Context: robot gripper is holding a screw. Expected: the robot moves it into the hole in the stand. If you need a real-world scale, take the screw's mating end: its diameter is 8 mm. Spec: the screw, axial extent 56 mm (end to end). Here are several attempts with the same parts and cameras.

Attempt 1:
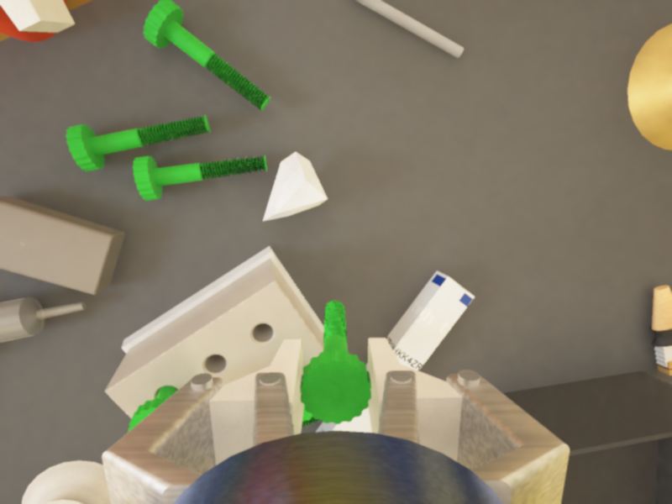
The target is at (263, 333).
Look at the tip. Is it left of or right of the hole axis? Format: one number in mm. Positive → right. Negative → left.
30
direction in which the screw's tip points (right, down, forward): [-0.01, -0.26, 0.97]

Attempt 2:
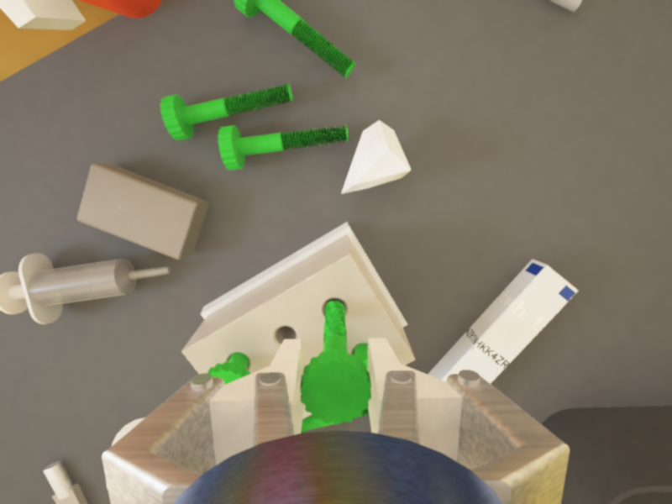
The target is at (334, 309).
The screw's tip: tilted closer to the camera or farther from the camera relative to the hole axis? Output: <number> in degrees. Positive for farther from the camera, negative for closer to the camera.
0
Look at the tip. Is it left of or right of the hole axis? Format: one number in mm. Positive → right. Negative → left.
0
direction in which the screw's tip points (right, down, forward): [-0.01, -0.26, 0.97]

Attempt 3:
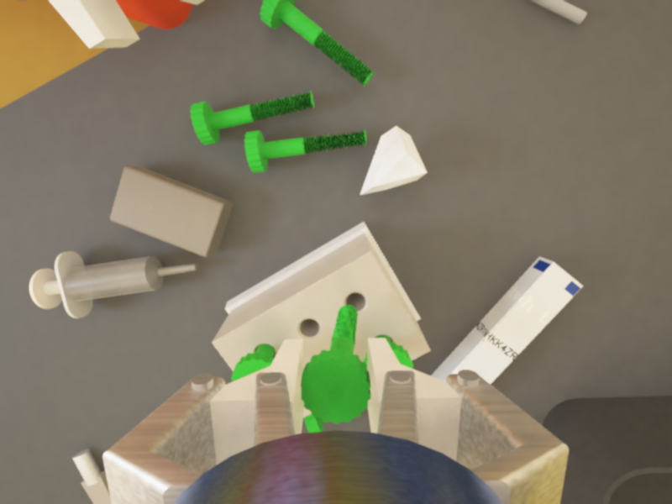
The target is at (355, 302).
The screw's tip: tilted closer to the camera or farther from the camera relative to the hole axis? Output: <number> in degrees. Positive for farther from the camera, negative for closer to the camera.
3
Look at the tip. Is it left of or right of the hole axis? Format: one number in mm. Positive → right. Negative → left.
-4
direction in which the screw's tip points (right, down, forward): [0.09, -0.22, 0.97]

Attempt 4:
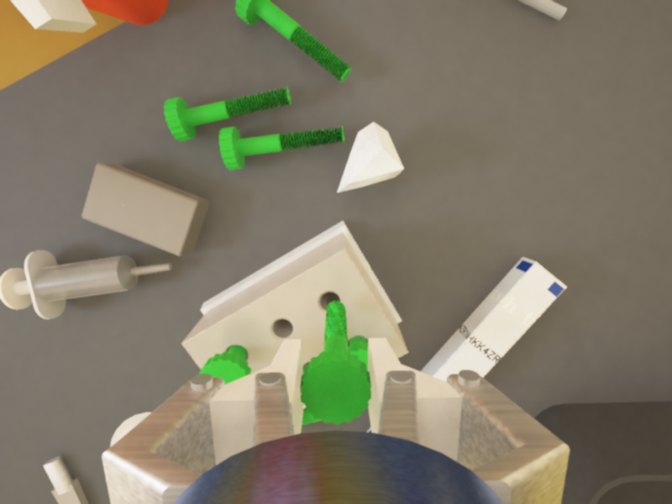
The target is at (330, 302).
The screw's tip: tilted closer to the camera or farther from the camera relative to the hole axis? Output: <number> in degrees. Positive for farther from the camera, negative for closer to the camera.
-1
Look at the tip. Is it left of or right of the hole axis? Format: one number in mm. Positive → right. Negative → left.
2
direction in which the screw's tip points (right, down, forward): [0.00, -0.25, 0.97]

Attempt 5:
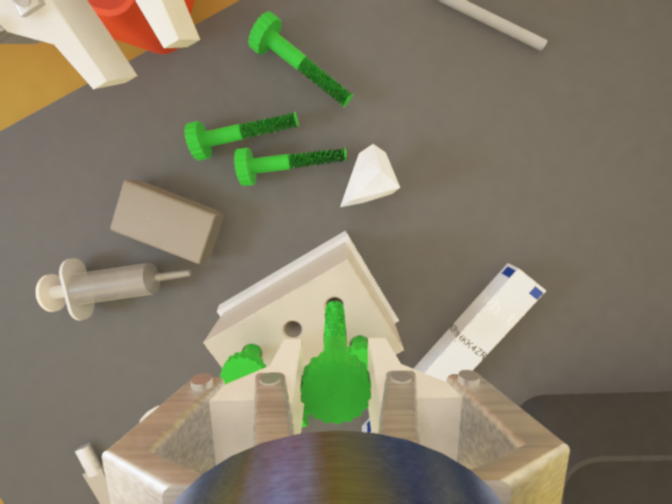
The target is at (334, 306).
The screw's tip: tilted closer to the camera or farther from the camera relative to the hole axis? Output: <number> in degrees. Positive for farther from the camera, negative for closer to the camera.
0
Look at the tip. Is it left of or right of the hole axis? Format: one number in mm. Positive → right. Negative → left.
0
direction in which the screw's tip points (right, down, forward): [-0.01, -0.25, 0.97]

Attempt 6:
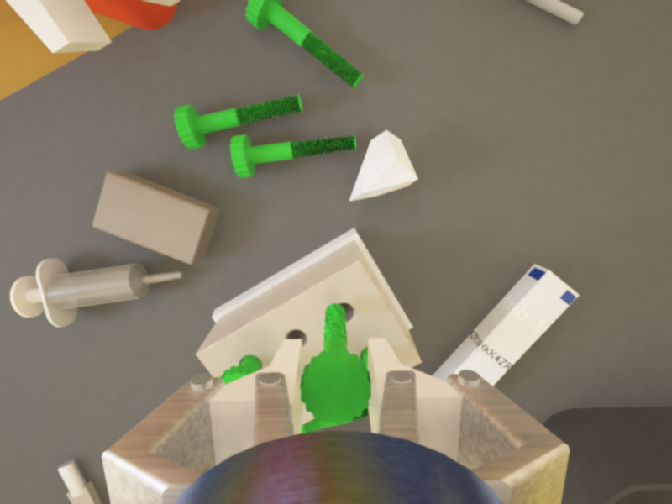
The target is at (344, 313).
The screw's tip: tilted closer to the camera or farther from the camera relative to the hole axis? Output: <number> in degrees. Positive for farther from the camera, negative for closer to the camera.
2
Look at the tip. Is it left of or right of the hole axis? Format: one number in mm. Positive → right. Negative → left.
-4
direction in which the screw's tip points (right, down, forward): [-0.01, -0.23, 0.97]

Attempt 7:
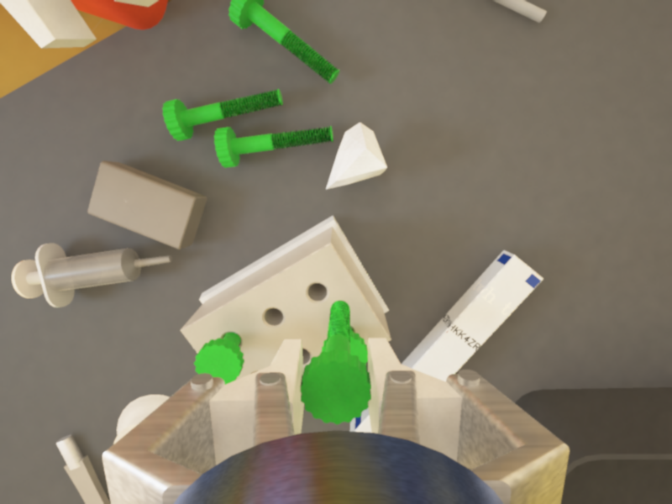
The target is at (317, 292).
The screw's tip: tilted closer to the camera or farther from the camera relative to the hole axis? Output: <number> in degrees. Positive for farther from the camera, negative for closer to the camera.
0
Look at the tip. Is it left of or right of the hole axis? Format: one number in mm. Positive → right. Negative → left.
10
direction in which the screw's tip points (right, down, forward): [0.03, -0.26, 0.97]

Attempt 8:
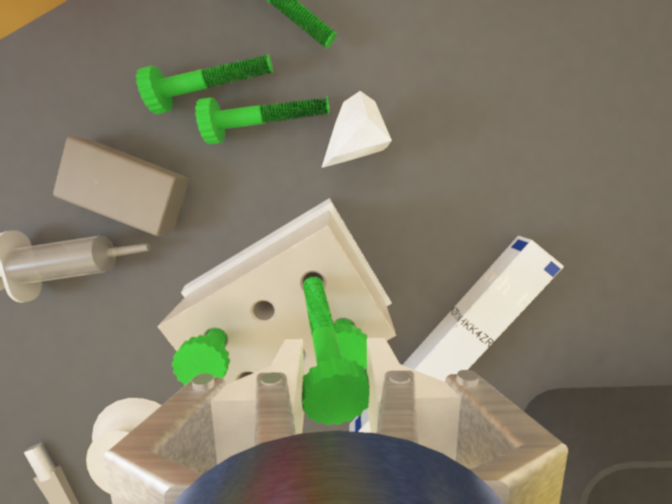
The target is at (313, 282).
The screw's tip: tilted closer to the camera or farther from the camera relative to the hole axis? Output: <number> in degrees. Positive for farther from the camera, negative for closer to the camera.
-12
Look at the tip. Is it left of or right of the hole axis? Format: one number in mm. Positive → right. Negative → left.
0
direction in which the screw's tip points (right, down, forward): [-0.17, -0.48, 0.86]
